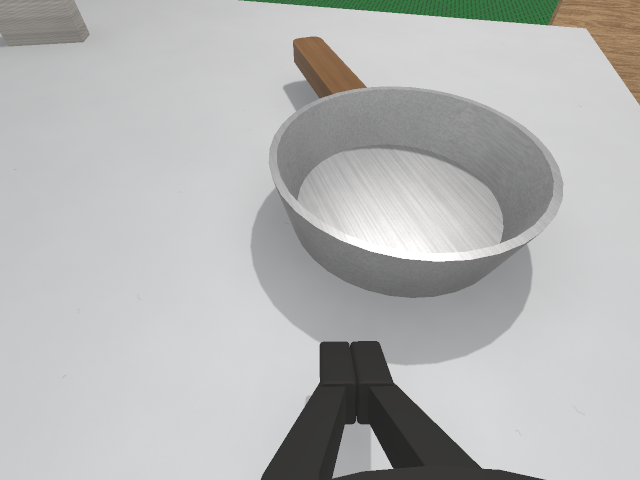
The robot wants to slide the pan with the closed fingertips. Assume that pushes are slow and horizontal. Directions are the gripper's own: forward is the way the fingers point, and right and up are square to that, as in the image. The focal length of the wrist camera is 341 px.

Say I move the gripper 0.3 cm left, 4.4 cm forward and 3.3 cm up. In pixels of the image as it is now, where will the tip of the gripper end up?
[335, 234]

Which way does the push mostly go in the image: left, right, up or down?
up

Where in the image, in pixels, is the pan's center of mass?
[392, 178]

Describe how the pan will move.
It slides, and turns clockwise by about 10° (seen from above).
